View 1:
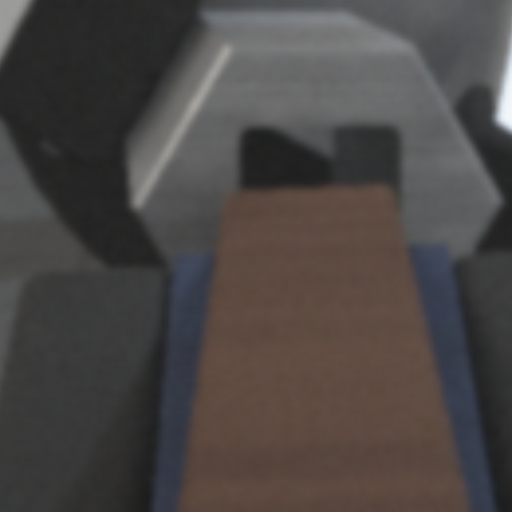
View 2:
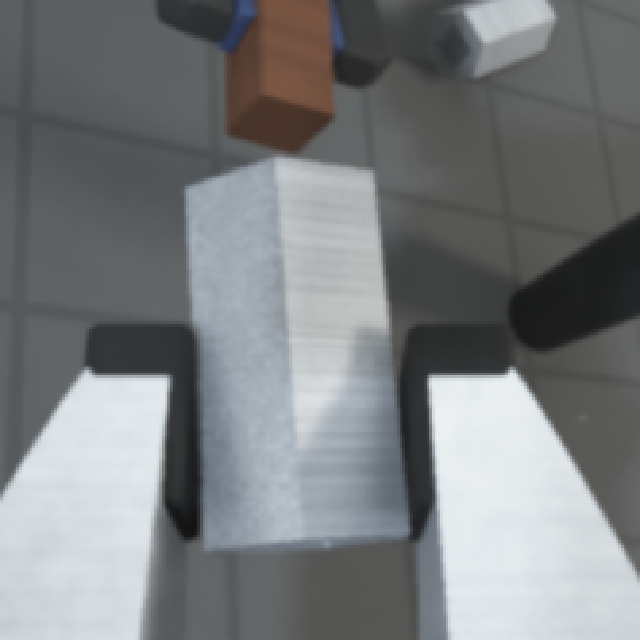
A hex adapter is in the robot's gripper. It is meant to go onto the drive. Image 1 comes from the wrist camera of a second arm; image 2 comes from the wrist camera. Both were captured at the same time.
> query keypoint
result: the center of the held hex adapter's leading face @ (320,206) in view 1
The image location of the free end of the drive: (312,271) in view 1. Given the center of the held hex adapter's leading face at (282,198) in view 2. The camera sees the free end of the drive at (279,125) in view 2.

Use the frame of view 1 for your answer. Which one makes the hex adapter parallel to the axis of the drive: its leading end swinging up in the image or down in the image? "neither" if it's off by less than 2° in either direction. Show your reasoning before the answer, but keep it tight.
Leading end at (320,206)
30 mm back along its center line: (277,146)
If it were straight, that would be at (314,119)
The difference has a component of 25.9 px down in the image
At about 13.13 px/mm, that's 25.9 / 13.13 = 2.0 mm
Its back end leans asin(2.0 / 30) = 4° that way, so its leading end points up in the image
Answer: Down

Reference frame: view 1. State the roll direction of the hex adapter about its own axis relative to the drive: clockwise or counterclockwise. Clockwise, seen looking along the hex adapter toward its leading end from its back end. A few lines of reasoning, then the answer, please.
Across its leading end, its midline runs from (144,207) to (492,203)
Matched to the drive, that would run from (145,216) to (492,195)
So it's rolled about 3° counterclockwise
Answer: Counterclockwise

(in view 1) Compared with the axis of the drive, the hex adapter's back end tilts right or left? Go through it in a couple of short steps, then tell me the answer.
Leading end at (320,206)
30 mm back along its center line: (277,146)
If it were straight, that would be at (314,119)
The difference has a component of 36.9 px left
At about 13.38 px/mm, that's 36.9 / 13.38 = 2.8 mm
Its back end leans asin(2.8 / 30) = 5° that way, so its leading end points right
Answer: Left

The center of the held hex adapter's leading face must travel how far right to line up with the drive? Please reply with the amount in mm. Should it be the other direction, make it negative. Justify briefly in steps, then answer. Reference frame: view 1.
Leading end at (320,206), drive at (312,271)
Gap along the axis ≈ 10.1 mm
Pushed straight on, it lands at (322,245)
Its miss has a component of 10.5 px right
Scale that way ≈ 18.0 px/mm
Offset = 10.5 / 18.0 = 0.6 mm
Answer: -0.6

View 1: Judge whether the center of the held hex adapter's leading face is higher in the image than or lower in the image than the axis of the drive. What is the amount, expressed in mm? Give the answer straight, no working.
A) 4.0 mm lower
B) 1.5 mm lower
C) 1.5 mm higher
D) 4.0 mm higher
C

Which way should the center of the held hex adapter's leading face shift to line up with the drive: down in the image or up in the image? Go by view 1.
Down
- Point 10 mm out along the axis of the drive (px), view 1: (310,230)
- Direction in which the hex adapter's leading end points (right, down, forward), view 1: [0.12, -0.01, -0.99]
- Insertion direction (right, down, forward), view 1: [0.03, 0.06, -1.00]
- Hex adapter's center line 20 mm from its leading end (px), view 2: (296,377)
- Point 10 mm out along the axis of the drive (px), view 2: (281,204)
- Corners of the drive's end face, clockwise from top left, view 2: (262,93), (337,116), (295,154), (223,135)
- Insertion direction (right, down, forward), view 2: [-0.03, -0.94, 0.34]
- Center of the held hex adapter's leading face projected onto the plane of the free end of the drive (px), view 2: (281,118)
